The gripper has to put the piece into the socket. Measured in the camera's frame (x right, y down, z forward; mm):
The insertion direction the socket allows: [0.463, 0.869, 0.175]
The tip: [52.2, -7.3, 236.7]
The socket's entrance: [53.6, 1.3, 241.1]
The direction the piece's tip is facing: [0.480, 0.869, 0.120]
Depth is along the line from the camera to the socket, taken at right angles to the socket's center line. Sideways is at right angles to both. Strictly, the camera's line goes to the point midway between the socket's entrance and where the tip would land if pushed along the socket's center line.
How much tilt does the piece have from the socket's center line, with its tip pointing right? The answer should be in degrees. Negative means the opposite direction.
1
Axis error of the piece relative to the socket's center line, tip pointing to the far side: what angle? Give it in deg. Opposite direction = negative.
-3
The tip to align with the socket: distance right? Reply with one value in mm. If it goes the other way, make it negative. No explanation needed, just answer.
-3
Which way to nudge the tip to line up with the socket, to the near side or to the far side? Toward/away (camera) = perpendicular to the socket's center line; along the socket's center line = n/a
Far side
